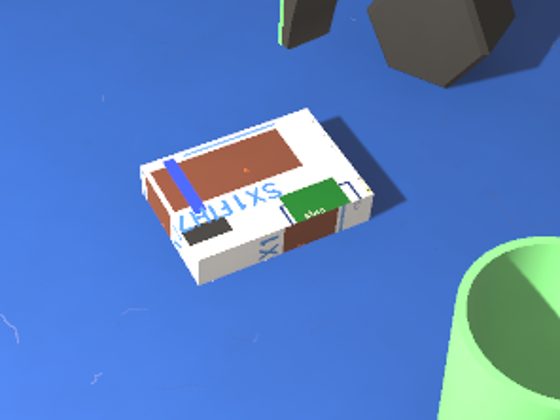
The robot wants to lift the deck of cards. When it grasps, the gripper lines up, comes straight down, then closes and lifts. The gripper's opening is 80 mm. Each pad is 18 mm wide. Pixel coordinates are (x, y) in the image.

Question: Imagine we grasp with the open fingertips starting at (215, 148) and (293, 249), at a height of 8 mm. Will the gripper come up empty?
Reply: No
